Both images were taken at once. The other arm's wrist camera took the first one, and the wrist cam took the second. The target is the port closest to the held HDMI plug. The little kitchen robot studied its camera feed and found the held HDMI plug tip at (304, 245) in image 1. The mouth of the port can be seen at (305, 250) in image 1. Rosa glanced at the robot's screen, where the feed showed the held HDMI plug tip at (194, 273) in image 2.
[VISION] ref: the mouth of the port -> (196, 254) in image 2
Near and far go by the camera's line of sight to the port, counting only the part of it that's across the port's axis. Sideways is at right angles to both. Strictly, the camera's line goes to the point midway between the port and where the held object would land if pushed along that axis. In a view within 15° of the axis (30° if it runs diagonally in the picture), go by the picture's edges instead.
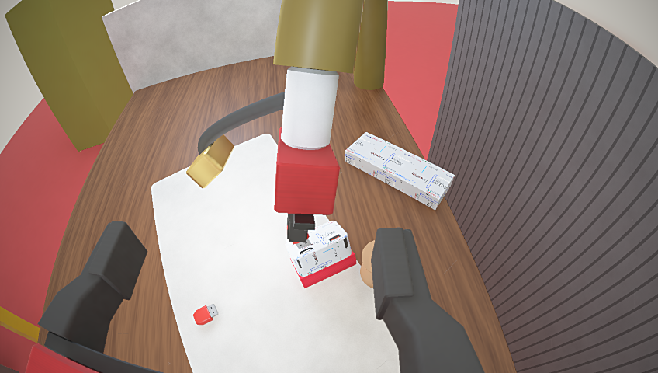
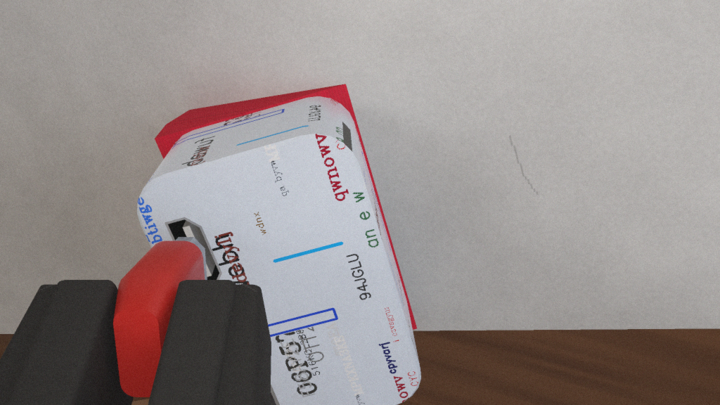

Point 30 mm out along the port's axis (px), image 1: (297, 227)
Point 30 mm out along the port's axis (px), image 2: (154, 357)
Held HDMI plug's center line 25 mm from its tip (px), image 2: (148, 341)
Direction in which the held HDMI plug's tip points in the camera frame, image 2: [0.00, -0.27, 0.96]
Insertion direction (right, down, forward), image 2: [-0.04, -0.42, 0.91]
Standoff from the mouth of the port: 6 mm
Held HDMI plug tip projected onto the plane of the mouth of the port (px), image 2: (200, 257)
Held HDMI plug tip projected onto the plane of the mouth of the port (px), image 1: (306, 250)

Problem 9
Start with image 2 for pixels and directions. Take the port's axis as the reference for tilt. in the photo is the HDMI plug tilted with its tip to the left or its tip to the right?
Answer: right

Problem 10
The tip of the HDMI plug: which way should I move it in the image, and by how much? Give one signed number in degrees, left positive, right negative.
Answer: 6°

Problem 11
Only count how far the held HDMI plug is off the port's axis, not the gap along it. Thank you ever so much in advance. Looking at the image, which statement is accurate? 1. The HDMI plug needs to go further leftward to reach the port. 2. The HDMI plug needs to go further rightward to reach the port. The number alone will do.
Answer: 1

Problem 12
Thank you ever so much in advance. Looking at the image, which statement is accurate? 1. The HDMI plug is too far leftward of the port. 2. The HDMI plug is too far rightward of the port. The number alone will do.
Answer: 2

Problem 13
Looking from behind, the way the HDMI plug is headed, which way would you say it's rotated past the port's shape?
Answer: Clockwise.

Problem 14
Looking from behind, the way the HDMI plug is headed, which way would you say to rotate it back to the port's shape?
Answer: Counterclockwise.

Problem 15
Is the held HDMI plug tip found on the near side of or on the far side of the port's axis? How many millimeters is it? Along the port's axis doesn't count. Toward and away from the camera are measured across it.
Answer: 0 mm

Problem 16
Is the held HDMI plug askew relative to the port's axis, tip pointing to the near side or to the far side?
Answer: Far side

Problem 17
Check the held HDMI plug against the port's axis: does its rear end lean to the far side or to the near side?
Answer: Near side
